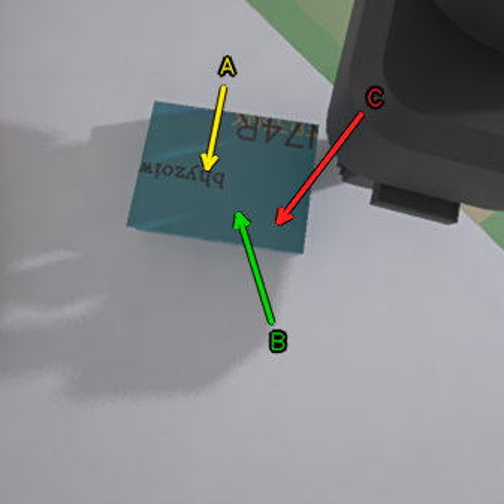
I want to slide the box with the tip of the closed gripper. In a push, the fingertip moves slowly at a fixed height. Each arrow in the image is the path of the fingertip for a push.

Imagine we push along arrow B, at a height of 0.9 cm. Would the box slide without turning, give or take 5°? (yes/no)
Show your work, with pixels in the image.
The push goes from (271, 322) to (238, 214).
In the image, it goes mostly up.
The center of mass is at (227, 178).
The push's line passes through the center of mass.
Pushing up, through the center of mass, slides it with almost no turn.
Answer: yes
